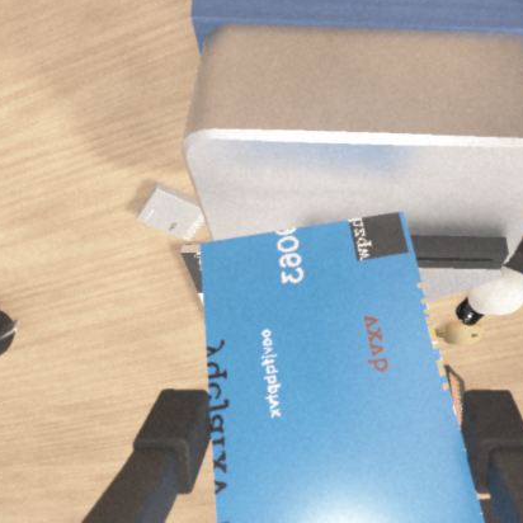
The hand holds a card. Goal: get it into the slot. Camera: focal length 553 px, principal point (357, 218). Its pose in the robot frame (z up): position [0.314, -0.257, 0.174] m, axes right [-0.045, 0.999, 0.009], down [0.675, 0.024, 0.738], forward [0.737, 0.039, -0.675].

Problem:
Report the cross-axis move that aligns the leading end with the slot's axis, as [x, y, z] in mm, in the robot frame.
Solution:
[26.0, 29.7, -4.5]
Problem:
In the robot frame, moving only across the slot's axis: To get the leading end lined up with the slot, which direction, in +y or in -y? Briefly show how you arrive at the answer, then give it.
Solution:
Move right ≈ 28.4 mm, along [-0.05, 1.00, 0.01]
Move away from the camera ≈ 27.7 mm, along [0.98, 0.05, -0.17]
y: 28.4 × 1.0 + 27.7 × 0.05 = 29.8 mm
Final answer: +y
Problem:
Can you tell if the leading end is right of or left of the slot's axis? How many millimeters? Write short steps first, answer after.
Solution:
Leading end at (303, 227), slot at (403, 259)
Gap along the axis ≈ 5.1 mm
Pushed straight in, it lands at (304, 210)
Its miss has a component of 98.0 px left
Scale that way ≈ 3.45 px/mm
Offset = 98.0 / 3.45 = 28.4 mm
Final answer: left, 28.4 mm
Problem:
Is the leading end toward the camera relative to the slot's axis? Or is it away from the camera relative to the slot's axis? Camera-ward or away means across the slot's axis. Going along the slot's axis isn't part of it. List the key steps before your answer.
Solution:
Leading end at (303, 227), slot at (403, 259)
Gap along the axis ≈ 5.1 mm
Pushed straight in, it lands at (304, 210)
Its miss has a component of 48.9 px toward the camera
Scale that way ≈ 1.77 px/mm
Offset = 48.9 / 1.77 = 27.6 mm
Final answer: toward
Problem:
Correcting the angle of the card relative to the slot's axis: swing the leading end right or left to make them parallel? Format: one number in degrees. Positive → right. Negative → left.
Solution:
11
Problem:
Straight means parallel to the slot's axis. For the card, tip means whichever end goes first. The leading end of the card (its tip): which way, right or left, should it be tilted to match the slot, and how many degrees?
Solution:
Right, 11°
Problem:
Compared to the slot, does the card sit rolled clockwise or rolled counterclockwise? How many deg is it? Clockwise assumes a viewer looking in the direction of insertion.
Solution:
counterclockwise, 2°
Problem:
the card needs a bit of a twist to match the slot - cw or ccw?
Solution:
cw
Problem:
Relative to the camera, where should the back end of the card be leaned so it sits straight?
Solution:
Toward the camera
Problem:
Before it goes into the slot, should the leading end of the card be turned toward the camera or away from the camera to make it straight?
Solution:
away
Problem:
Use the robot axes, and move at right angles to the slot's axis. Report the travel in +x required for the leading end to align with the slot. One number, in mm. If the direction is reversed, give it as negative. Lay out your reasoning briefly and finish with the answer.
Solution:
Move right ≈ 28.4 mm, along [-0.05, 1.00, 0.01]
Move away from the camera ≈ 27.7 mm, along [0.98, 0.05, -0.17]
x: 28.4 × -0.05 + 27.7 × 0.98 = 25.7 mm
Final answer: 25.7
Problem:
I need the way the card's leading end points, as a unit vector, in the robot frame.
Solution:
[-0.24, -0.19, -0.95]
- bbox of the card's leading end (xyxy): [205, 211, 398, 243]
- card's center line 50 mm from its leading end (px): (335, 423)
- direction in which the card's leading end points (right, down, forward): [-0.19, -0.87, 0.46]
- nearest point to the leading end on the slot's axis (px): (404, 274)
